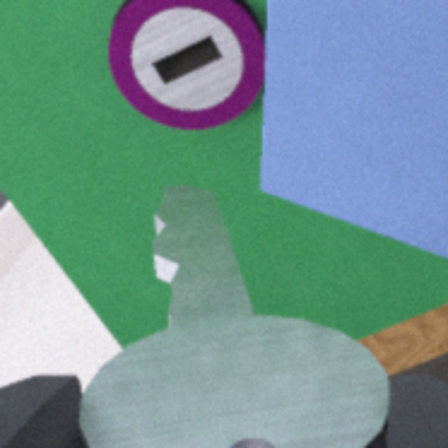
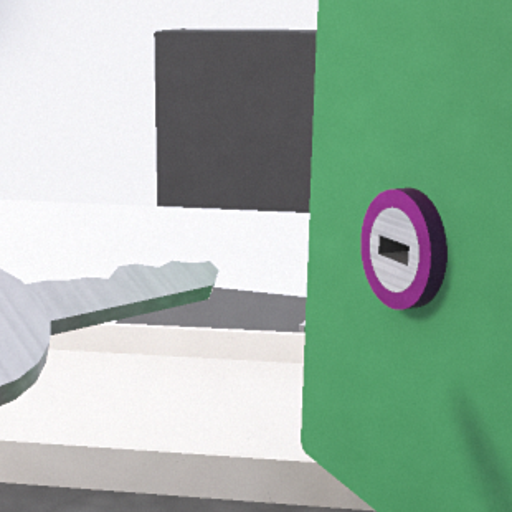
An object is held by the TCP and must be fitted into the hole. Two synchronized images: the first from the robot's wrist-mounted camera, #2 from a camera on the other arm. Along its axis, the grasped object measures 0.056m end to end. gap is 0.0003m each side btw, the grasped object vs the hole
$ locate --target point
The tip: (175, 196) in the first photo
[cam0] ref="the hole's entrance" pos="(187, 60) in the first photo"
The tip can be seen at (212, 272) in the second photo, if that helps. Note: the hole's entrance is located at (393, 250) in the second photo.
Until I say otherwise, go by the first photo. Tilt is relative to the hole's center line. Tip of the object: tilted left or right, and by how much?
Left by 10°
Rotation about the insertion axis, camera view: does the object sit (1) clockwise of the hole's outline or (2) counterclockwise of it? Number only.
1
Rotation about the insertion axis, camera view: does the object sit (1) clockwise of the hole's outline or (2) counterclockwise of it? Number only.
1
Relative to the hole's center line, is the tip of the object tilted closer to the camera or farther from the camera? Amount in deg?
Farther, 6°
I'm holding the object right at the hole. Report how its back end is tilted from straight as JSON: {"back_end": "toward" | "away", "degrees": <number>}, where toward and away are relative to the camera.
{"back_end": "toward", "degrees": 6}
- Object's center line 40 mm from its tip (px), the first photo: (232, 396)
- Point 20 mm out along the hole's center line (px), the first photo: (177, 138)
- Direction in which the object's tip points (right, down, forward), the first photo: [-0.25, -0.59, 0.77]
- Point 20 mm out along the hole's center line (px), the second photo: (288, 262)
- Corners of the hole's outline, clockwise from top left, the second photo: (379, 234), (409, 245), (408, 266), (378, 254)
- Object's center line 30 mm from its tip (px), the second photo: (32, 310)
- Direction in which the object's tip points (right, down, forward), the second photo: [0.80, -0.22, 0.55]
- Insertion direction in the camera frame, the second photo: [0.91, -0.14, 0.39]
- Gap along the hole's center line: 33.4 mm
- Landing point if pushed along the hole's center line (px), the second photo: (395, 251)
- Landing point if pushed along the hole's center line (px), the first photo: (191, 58)
